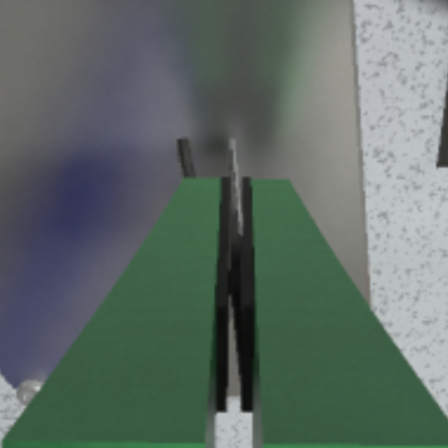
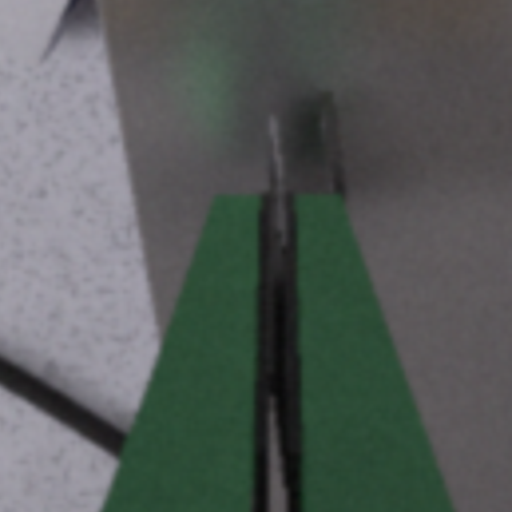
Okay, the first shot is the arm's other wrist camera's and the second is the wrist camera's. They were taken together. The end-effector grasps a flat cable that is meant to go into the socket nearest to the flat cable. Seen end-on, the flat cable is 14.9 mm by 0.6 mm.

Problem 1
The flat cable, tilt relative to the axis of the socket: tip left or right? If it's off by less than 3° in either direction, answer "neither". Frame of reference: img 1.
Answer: neither
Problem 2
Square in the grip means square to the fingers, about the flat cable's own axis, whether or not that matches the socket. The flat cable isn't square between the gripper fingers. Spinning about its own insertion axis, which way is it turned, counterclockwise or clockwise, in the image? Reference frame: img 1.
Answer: counterclockwise
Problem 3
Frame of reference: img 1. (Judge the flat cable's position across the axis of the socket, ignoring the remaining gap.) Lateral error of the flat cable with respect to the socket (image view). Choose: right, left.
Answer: Right
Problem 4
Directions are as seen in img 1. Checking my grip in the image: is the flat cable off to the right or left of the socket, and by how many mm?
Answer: Right, 6.9 mm
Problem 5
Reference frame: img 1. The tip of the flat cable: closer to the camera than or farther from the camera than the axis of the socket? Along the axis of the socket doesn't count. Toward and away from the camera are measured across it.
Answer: closer
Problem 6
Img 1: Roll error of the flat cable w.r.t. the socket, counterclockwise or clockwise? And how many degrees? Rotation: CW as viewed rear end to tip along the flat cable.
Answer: clockwise, 2°
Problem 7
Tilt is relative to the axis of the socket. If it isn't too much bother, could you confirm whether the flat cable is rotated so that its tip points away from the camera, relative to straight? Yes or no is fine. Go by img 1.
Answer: Yes
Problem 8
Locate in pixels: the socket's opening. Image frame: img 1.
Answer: (189, 185)
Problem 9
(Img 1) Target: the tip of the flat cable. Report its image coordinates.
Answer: (236, 184)
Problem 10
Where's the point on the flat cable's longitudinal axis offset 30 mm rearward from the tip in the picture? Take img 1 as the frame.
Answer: (235, 295)
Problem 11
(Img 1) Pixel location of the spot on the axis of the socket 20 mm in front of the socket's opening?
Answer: (180, 270)
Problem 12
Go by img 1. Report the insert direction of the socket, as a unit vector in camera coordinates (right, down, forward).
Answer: [0.03, -0.54, 0.84]
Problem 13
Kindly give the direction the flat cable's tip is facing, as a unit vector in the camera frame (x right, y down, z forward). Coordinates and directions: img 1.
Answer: [0.01, -0.41, 0.91]
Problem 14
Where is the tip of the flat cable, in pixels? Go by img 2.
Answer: (277, 165)
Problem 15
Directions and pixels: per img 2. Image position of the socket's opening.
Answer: (333, 149)
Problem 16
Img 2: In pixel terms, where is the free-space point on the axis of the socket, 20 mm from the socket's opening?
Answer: (346, 249)
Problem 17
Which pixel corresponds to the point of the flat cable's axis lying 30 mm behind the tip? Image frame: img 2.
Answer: (277, 372)
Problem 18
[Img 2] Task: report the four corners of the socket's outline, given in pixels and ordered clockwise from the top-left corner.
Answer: (320, 92), (332, 91), (346, 204), (335, 206)
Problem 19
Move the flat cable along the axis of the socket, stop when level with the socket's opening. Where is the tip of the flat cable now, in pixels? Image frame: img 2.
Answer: (277, 159)
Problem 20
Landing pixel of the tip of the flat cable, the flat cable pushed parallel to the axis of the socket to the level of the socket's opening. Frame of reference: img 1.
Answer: (236, 179)
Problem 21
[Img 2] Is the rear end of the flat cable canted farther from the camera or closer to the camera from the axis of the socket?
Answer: farther
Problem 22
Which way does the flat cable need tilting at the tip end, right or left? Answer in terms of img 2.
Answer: Left
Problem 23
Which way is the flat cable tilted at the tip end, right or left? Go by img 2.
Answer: Right
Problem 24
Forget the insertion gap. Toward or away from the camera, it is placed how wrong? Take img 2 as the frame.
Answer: Too far away from the camera
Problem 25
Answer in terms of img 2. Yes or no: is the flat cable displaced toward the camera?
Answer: No
